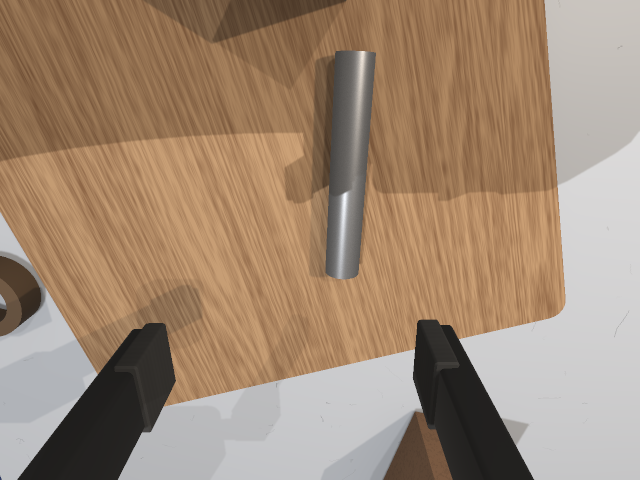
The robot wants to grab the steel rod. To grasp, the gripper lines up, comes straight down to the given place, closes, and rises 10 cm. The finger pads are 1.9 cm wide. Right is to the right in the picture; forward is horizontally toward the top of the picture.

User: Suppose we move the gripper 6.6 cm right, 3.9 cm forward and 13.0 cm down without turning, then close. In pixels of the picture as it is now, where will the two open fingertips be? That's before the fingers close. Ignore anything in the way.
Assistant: (357, 154) and (487, 152)

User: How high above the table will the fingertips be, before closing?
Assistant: 0.8 cm

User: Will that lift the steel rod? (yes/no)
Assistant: no

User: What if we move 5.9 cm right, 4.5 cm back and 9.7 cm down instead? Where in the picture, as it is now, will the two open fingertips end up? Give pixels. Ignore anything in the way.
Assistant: (344, 312) and (475, 310)

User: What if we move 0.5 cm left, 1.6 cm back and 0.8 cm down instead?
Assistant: (170, 378) and (389, 376)
